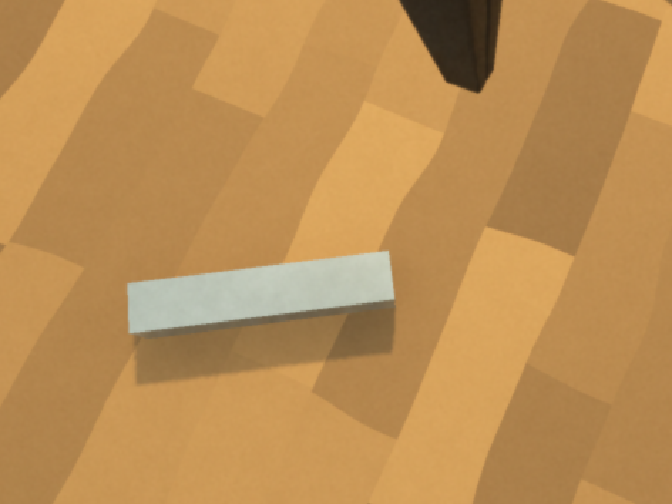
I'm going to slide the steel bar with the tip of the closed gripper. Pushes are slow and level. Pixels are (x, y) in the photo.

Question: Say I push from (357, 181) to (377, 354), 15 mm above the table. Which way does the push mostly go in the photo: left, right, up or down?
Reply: down

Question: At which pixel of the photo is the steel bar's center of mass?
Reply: (266, 295)

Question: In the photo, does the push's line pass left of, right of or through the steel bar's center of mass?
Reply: Right of it

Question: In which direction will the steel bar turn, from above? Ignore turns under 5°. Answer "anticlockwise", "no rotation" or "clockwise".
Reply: clockwise
